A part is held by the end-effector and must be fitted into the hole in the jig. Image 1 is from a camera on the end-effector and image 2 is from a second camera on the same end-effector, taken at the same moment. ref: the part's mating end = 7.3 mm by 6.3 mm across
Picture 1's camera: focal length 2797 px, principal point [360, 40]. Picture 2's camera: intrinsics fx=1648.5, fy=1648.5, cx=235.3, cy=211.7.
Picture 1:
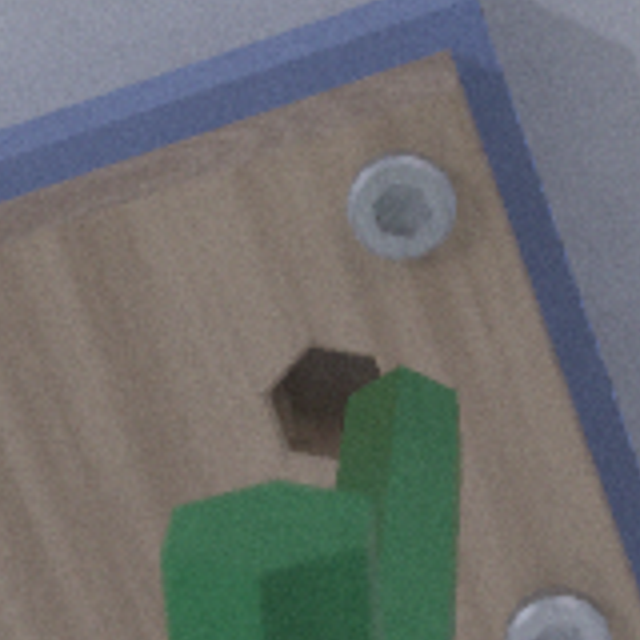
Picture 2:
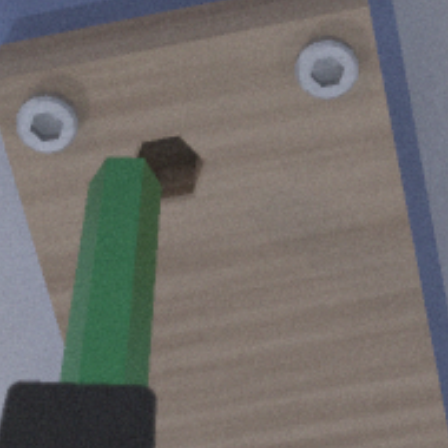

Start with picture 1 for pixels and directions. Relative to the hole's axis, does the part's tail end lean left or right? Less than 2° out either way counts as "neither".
Left
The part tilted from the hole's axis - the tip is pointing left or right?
Right
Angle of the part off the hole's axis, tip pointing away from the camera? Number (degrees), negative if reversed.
-1.3
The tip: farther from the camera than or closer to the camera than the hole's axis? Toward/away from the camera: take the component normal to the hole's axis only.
Closer
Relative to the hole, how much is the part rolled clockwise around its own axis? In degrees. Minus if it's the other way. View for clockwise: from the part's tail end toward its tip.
15.0
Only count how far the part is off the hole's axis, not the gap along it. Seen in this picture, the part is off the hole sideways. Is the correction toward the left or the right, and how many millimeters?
Toward the left, 4.3 mm
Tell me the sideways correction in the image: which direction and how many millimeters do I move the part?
Left, 4.3 mm
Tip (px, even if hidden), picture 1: [405, 421]
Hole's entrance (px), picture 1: [332, 407]
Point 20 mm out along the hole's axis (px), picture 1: [333, 531]
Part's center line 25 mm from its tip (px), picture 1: [387, 613]
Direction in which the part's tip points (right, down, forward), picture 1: [0.05, -0.24, 0.97]
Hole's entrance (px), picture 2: [167, 169]
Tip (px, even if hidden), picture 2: [125, 182]
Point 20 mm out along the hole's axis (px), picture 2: [157, 254]
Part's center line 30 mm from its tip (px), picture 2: [107, 353]
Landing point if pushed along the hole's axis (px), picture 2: [134, 130]
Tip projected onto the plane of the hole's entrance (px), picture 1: [399, 345]
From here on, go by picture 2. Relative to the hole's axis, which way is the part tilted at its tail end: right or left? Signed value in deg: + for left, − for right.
-1.6
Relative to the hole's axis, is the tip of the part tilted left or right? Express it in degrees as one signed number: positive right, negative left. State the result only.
-1.6
